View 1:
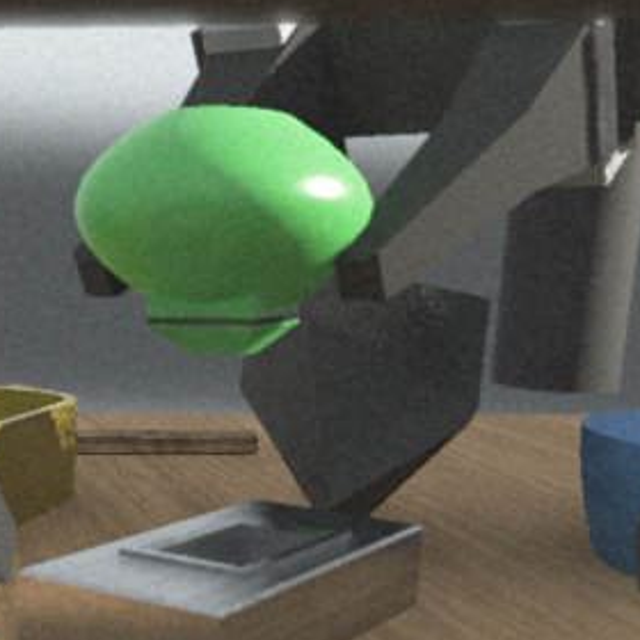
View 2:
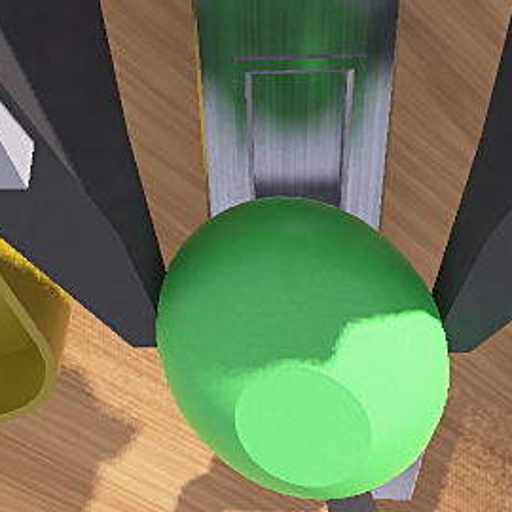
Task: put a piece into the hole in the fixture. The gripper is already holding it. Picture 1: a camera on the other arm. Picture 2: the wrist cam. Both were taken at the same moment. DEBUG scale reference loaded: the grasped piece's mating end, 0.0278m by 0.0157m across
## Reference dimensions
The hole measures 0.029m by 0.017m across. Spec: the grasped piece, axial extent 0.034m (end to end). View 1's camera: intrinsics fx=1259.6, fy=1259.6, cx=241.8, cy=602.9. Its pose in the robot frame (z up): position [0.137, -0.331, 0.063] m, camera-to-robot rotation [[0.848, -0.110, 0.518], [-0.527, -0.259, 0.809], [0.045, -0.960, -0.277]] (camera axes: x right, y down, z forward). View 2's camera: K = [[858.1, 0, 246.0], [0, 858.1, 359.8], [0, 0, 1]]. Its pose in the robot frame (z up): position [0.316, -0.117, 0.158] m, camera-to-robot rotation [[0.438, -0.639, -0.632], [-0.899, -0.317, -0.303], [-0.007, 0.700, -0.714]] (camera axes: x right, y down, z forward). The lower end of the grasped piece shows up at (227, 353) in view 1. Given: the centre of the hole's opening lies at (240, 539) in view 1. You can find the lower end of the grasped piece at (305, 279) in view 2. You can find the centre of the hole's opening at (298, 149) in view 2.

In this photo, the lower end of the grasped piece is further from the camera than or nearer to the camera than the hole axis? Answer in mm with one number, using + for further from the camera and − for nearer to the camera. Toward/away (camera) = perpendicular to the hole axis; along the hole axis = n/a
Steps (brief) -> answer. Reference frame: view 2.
View 2: leading end at (305, 279), hole at (298, 149)
View 1: leading end at (227, 353), hole at (240, 539)
Let g be the gap along the axis, d the offset away from view 2's camera, and s the offset to the right in view 2
s ≈ -0.4 mm
In view 2 it looks 21.1 mm out along the axis: 0.51 g + 0.86 d = 21.1
In view 1 it looks 28.1 mm out along the axis: 0.97 g - 0.21 d - 0.1 s = 28.1
Solving: g = 30.3 mm, d = 6.5 mm
Answer: 6.5

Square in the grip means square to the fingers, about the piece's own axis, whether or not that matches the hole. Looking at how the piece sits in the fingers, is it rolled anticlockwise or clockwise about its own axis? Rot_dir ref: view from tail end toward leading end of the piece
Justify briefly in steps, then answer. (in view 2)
Across its leading end, its midline runs from (285, 282) to (324, 275)
Square in the fingers, that would run from (285, 278) to (325, 279)
So it's rolled about 15° anticlockwise
Answer: Anticlockwise

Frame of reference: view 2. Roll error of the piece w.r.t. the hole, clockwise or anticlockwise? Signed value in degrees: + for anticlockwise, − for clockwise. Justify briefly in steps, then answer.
Across its leading end, its midline runs from (285, 282) to (324, 275)
Matched to the hole, that would run from (285, 278) to (325, 279)
So it's rolled about 15° anticlockwise
Answer: 15

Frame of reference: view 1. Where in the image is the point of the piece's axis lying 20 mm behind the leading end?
(227, 215)

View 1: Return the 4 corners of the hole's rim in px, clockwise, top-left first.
(146, 547), (240, 517), (326, 532), (239, 565)

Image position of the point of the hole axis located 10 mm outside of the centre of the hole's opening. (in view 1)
(242, 478)

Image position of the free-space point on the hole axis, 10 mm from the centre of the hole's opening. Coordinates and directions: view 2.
(300, 178)

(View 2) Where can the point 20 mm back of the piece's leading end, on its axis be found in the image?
(304, 362)

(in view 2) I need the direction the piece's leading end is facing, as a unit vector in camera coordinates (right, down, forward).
[0.05, -0.70, 0.71]

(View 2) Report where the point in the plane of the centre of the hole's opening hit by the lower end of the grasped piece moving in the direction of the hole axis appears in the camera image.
(298, 179)

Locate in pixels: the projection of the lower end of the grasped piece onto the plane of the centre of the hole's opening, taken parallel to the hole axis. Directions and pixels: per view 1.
(219, 546)

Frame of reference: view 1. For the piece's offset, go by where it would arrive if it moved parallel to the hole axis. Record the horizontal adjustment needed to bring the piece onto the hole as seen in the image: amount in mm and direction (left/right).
3.3 mm right

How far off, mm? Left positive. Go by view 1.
3.3 mm
